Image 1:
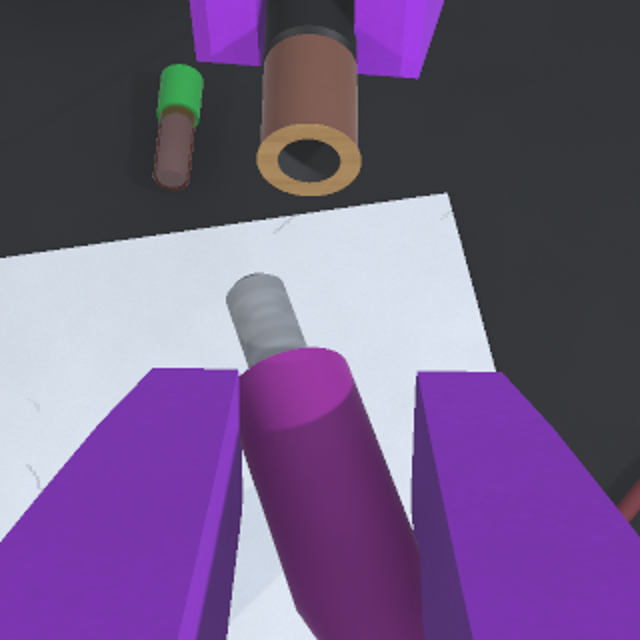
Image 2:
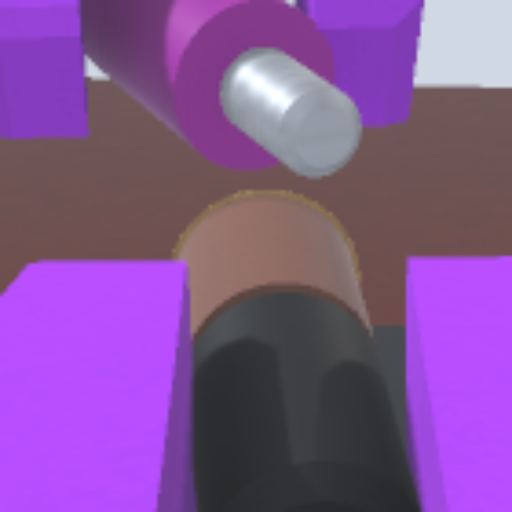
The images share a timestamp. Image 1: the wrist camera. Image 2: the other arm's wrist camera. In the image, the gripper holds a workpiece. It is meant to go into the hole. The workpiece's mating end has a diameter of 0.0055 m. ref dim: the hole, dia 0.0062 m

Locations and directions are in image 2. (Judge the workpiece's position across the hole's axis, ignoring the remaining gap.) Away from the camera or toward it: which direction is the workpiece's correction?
Away from the camera.
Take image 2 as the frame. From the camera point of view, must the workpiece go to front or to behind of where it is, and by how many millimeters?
To behind, 1.1 mm
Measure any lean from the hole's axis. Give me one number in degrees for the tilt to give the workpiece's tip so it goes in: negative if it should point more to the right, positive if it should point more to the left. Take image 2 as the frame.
+18°
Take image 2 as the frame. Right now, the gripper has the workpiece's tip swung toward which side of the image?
Right
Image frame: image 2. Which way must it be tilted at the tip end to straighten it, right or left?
left
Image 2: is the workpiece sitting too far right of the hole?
yes
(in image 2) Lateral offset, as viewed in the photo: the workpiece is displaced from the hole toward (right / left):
Right
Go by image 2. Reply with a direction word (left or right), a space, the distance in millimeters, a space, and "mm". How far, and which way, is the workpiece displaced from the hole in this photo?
right 5.2 mm
